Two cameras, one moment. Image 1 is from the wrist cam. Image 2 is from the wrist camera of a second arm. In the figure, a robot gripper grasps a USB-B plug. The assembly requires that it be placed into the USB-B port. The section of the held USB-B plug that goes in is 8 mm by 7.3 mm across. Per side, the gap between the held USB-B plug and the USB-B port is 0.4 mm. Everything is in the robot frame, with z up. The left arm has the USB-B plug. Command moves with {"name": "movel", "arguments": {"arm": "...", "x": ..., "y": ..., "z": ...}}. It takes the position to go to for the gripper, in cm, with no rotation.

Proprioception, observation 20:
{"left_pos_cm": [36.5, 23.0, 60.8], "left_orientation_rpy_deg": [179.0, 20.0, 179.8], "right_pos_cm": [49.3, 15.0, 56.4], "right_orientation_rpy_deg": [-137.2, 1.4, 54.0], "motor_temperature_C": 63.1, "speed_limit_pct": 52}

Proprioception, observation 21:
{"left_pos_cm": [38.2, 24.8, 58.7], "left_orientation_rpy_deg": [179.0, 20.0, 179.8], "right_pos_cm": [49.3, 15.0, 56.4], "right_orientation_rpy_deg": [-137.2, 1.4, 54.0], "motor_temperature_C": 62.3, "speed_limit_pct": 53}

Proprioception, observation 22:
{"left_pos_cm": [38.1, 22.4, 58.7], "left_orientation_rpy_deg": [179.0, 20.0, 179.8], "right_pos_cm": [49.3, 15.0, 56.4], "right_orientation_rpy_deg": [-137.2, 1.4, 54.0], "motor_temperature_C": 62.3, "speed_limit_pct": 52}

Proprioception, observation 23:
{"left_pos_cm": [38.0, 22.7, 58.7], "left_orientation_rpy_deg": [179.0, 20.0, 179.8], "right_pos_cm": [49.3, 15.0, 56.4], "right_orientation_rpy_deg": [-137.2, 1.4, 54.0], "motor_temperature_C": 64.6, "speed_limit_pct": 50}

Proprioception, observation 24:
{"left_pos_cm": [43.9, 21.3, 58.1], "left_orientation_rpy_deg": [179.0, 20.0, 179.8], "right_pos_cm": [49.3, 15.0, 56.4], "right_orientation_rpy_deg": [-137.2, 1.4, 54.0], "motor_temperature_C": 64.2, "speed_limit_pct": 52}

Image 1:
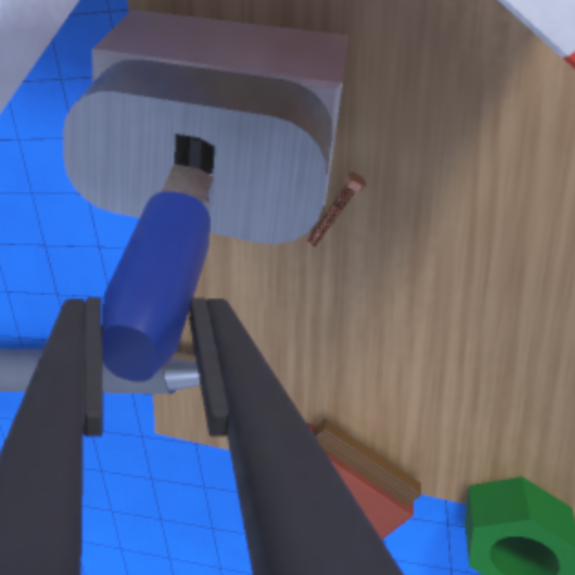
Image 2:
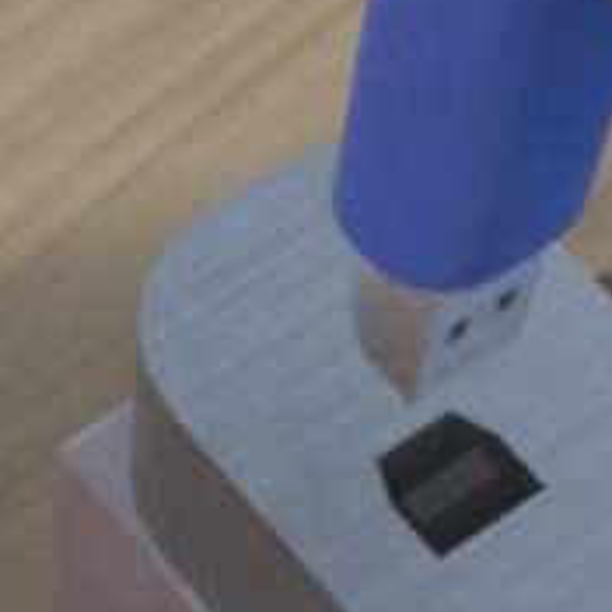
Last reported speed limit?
52%
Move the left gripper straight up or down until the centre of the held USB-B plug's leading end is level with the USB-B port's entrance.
{"name": "movel", "arguments": {"arm": "left", "x": 43.9, "y": 21.3, "z": 56.6}}
